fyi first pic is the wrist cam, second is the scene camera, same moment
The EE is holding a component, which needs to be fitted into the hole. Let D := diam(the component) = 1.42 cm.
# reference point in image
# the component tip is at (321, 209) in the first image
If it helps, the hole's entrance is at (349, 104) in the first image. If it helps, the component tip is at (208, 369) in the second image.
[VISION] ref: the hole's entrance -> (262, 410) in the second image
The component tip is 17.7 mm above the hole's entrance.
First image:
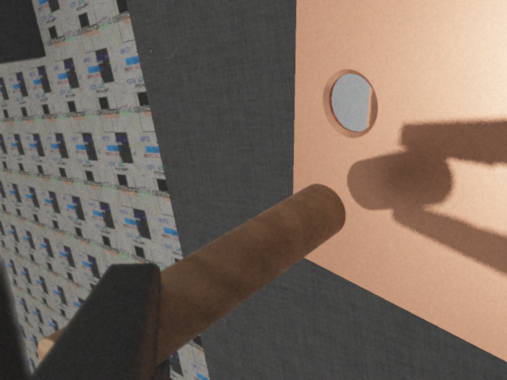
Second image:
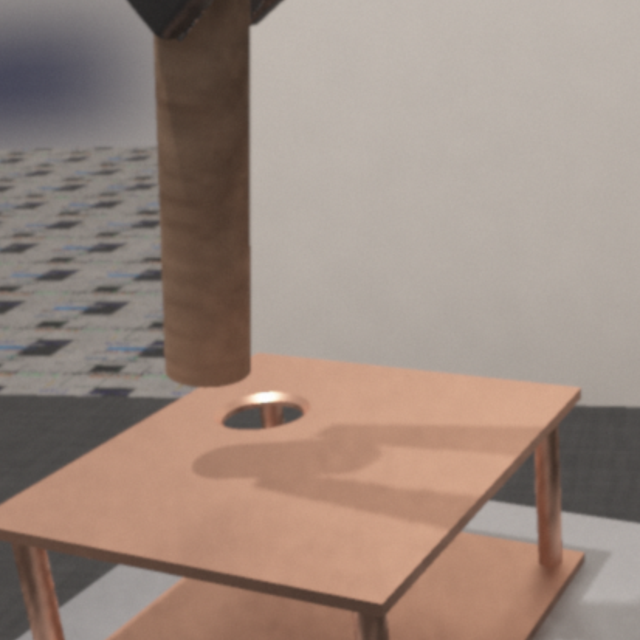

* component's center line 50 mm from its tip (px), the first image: (180, 302)
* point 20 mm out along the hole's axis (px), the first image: (297, 119)
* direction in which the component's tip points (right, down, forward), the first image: [0.63, -0.33, 0.70]
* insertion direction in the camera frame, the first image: [0.74, -0.29, 0.61]
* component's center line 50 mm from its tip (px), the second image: (202, 70)
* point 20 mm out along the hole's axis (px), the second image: (249, 312)
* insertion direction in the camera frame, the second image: [0.05, 0.93, 0.37]
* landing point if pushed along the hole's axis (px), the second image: (222, 464)
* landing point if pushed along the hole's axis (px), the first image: (363, 189)
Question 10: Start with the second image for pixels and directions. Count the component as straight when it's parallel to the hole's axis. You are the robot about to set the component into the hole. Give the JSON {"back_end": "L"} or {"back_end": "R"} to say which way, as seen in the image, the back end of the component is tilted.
{"back_end": "R"}
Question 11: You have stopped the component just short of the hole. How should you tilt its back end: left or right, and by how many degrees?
Left, 6.5°
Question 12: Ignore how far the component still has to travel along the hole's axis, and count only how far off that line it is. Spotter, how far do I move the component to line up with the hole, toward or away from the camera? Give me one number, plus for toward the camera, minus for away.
-22.5 mm
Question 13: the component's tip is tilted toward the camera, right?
no
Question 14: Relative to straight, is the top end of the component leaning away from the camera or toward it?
It leans 5.1 degrees toward the camera.
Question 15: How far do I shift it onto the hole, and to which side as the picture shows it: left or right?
8.5 mm to the right
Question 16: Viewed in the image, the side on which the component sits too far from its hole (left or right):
Left
